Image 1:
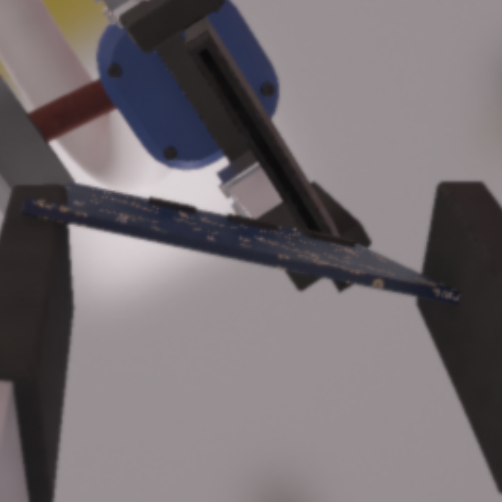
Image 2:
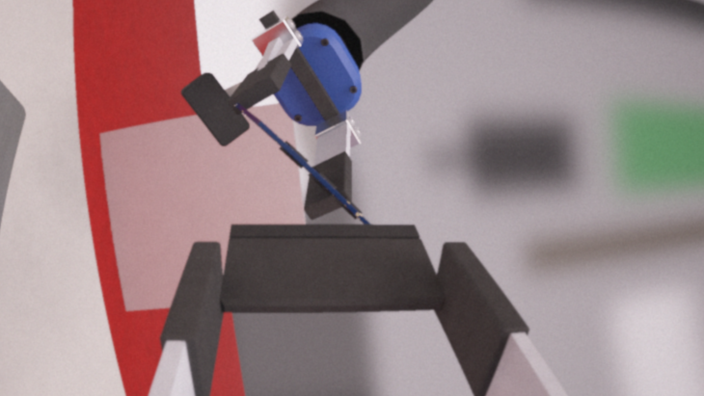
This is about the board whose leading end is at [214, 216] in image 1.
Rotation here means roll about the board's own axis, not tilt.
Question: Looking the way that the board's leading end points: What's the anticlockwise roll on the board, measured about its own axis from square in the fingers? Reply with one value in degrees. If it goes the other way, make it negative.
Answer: -13

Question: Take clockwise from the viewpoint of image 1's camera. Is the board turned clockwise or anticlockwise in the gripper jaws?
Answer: Clockwise
